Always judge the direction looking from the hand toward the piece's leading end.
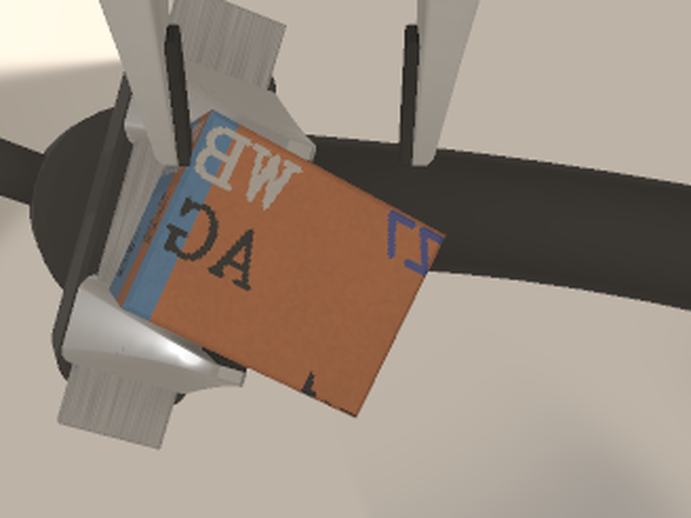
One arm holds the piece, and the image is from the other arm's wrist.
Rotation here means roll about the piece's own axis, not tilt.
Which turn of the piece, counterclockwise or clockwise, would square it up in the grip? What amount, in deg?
Clockwise, 9 deg
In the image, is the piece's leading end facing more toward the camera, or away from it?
Toward
